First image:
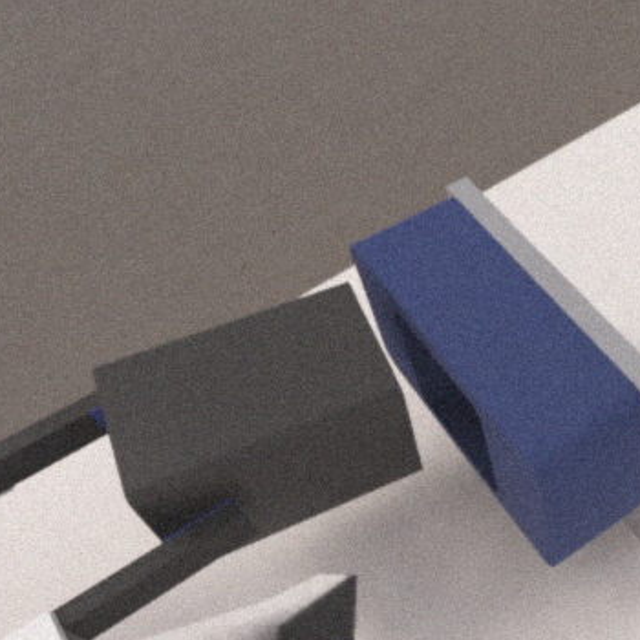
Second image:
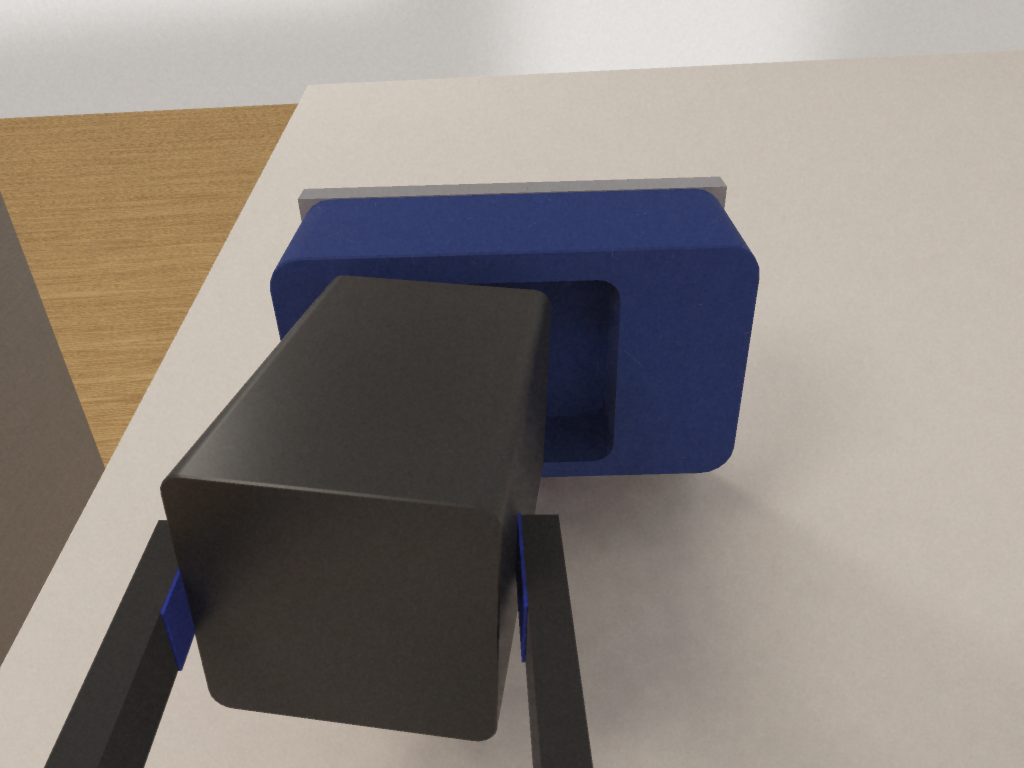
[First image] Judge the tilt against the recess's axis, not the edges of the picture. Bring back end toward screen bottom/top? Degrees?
Toward screen bottom, 8°
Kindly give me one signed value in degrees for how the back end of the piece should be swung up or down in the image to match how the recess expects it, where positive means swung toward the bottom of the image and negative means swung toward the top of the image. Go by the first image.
+8°
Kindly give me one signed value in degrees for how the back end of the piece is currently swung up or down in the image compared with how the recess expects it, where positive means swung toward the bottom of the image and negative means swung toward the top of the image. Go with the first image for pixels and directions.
-8°
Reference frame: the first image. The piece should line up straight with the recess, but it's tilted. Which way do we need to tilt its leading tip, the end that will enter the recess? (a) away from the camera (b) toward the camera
a
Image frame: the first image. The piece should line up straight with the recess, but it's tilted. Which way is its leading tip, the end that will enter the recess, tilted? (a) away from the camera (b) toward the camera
b
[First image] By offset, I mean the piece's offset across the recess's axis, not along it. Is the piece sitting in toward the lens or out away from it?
out
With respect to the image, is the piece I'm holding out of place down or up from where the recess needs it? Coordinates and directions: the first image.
up
